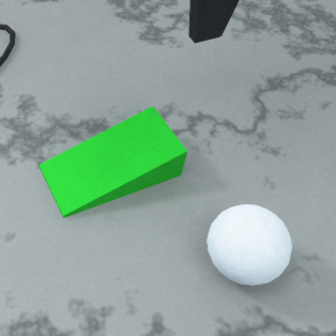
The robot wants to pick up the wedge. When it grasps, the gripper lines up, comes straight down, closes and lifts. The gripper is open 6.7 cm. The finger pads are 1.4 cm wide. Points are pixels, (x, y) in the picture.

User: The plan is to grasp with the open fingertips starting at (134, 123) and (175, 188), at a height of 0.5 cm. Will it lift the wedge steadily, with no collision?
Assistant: Yes.
